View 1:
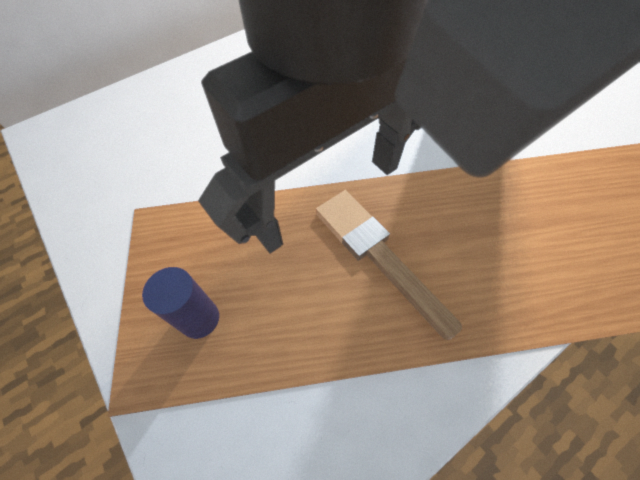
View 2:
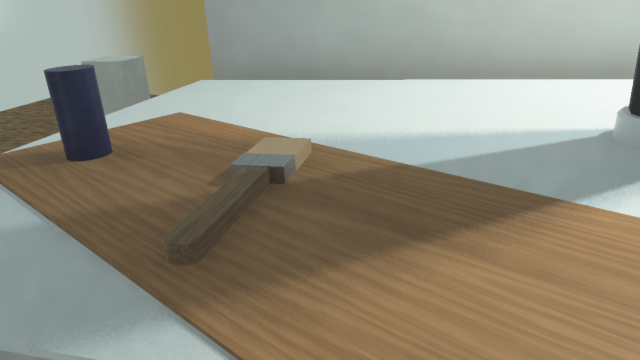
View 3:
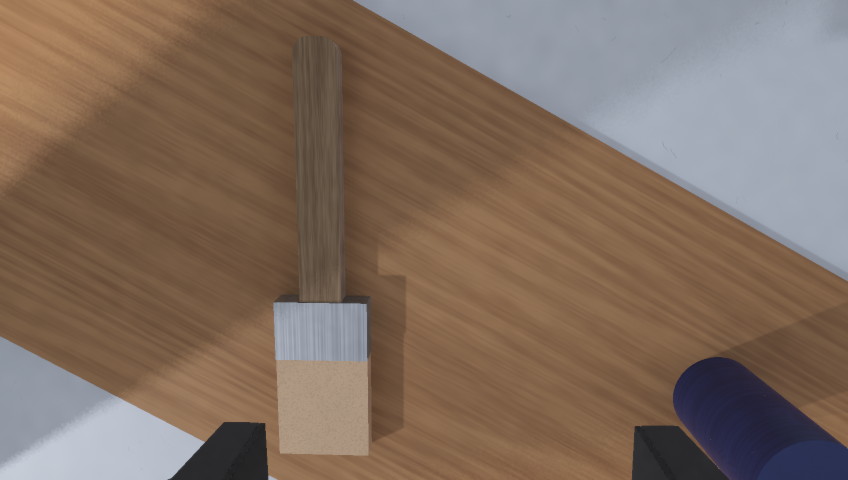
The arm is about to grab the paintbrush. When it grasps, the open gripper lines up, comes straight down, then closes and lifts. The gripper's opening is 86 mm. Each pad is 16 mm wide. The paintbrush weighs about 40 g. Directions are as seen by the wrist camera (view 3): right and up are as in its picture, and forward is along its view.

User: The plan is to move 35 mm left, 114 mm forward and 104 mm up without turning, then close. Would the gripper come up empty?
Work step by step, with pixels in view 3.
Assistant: Open fingertips: (253, 114) and (456, 112)
Their height above the table: 4 mm
Way in: clear.
The fingers overlap it by 8 mm from their tips.
Width at the pads: 20 mm
Once gripped, the pads press on it head-on.
Weight: about 40 g
Center of mass: (322, 291), 76 mm horizontally from the middle of where it's gripped
The pads can hold that.
Answer: No.
